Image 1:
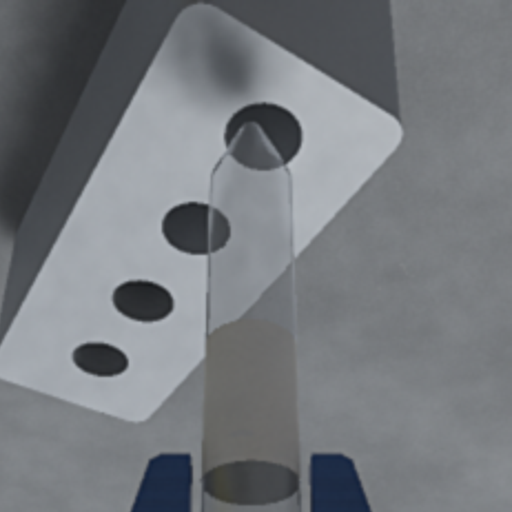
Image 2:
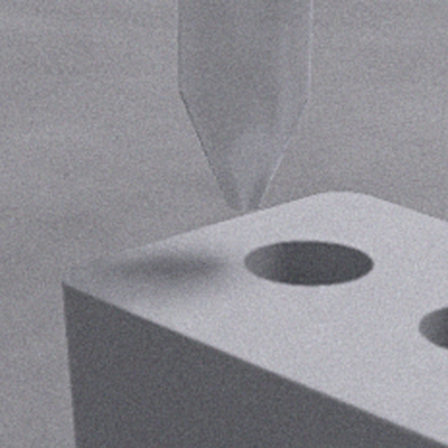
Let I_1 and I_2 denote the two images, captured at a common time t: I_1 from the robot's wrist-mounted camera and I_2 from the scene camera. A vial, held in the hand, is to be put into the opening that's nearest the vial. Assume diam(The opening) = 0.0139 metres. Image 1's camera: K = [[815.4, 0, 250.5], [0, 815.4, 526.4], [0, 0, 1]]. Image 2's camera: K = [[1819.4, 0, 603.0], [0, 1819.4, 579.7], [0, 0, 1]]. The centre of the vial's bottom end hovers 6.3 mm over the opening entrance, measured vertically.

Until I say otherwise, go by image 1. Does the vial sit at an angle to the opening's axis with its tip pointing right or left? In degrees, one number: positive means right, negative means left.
-1

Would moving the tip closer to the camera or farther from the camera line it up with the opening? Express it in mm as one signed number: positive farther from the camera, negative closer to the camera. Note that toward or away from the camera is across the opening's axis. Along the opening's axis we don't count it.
6.4

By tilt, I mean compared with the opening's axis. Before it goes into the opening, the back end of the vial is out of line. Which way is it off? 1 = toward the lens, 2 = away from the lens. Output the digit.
2

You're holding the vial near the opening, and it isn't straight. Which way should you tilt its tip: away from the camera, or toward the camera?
away
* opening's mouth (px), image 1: [263, 138]
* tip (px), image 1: [250, 130]
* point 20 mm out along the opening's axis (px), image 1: [261, 221]
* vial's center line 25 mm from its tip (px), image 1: [250, 247]
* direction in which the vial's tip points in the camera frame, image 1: [0.00, -0.91, 0.41]
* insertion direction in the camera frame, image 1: [0.02, -0.90, 0.44]
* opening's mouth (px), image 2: [308, 262]
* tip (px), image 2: [242, 205]
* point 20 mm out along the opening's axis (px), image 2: [307, 75]
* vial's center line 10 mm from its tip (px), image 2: [244, 110]
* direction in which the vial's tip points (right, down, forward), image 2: [-0.11, 0.87, 0.48]
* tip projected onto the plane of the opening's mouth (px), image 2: [244, 263]
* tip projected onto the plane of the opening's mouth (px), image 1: [251, 104]

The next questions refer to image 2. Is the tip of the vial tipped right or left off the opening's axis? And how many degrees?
2 degrees left

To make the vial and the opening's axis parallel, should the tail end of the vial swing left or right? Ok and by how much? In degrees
2 degrees left
